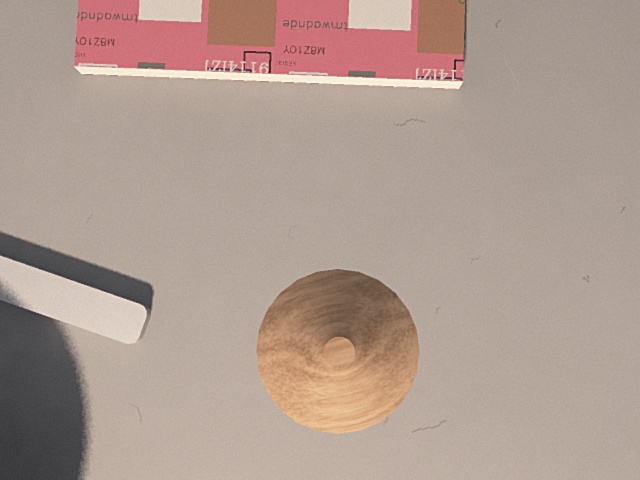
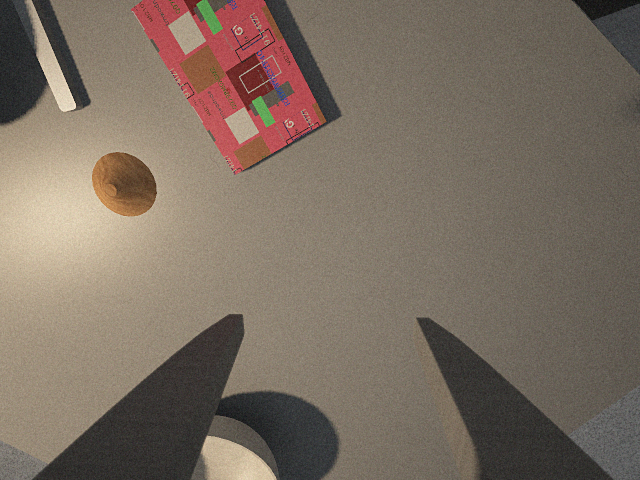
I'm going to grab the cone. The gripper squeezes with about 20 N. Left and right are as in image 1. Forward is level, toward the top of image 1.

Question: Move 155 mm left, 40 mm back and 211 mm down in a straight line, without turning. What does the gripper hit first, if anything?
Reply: The notebook
